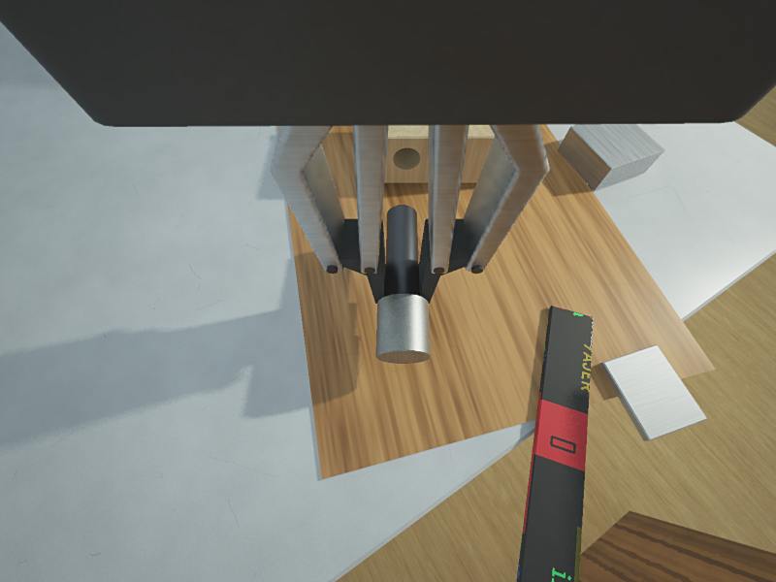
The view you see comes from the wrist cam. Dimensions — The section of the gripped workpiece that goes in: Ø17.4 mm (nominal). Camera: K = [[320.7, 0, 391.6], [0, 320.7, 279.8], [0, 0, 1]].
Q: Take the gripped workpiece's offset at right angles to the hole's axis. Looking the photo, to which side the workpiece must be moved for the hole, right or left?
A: Right
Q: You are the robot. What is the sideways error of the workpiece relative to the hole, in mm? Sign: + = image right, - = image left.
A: -3 mm
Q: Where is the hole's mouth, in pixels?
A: (406, 159)
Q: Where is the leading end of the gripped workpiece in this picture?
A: (401, 212)
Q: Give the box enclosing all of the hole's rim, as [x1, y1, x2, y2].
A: [393, 148, 420, 169]
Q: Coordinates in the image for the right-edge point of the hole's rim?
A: (420, 158)
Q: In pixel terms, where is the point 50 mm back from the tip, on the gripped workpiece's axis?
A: (402, 290)
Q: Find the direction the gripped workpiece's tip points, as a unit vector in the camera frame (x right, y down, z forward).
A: [0.01, -0.89, 0.45]
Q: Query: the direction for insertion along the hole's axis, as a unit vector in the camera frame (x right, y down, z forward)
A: [0.01, -0.89, 0.45]
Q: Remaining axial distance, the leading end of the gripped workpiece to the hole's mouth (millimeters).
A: 44 mm
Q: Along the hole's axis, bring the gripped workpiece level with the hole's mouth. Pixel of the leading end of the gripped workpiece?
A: (401, 157)
